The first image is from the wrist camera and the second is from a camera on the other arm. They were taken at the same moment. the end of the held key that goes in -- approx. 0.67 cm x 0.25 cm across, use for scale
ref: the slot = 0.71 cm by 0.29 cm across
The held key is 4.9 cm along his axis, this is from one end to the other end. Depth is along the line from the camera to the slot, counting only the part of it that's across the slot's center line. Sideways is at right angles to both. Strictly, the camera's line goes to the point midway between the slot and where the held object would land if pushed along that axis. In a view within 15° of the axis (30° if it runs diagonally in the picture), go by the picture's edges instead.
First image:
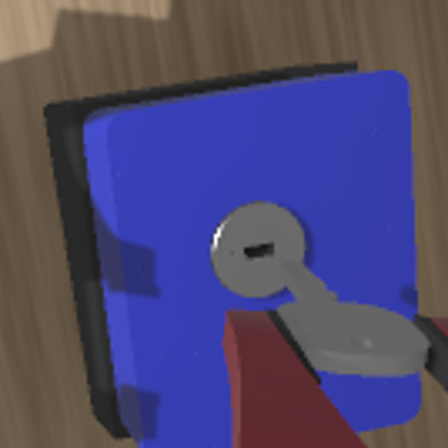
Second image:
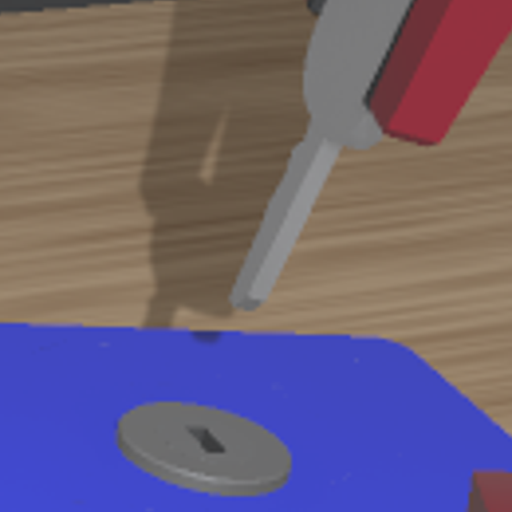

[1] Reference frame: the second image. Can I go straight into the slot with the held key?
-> Not yet. Swing the held key's tail end 10.6 deg left and 5.0 deg farther from the camera, pivoting on its leading end. Twist it 9.9 deg counterclockwise, as seen from its tail end. Then push it straight in.
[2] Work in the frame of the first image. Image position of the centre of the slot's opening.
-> (259, 250)
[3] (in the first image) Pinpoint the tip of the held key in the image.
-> (292, 265)
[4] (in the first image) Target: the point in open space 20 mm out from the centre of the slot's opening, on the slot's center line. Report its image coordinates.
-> (295, 267)
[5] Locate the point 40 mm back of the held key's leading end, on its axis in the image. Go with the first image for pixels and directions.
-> (353, 342)
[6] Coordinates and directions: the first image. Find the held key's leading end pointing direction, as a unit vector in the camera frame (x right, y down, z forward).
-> [0.01, -0.37, 0.93]
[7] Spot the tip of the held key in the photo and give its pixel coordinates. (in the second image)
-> (240, 305)
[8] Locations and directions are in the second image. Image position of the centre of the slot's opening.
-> (205, 439)
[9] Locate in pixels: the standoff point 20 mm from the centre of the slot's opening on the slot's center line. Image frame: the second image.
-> (242, 293)
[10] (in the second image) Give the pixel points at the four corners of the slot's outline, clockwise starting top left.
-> (184, 426), (204, 427), (228, 453), (207, 452)
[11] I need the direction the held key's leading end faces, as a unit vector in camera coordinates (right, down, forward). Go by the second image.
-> [-0.34, 0.79, 0.52]
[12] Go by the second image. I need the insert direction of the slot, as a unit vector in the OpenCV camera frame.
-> [-0.18, 0.88, 0.43]
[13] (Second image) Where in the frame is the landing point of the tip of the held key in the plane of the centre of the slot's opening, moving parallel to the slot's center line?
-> (206, 440)
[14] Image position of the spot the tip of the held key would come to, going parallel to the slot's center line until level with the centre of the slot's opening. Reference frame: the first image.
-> (259, 250)
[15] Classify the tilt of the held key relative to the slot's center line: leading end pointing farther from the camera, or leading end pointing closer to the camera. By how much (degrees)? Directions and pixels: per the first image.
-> Farther, 4.6 deg
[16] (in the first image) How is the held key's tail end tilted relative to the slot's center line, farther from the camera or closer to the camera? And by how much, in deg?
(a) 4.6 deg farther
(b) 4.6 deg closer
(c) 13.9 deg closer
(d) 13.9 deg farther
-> b
